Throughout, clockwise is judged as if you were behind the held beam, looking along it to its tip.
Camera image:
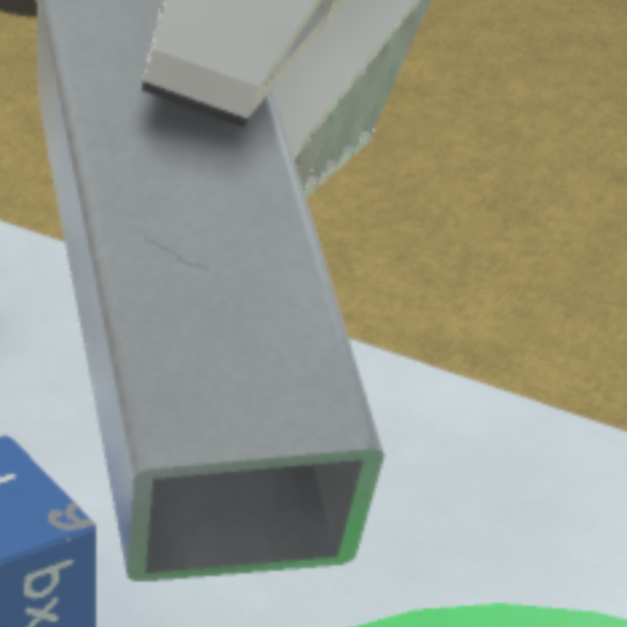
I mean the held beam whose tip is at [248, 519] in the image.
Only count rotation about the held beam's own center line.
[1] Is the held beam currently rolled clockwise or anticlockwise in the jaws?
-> Clockwise

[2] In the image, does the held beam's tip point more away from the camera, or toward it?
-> Toward
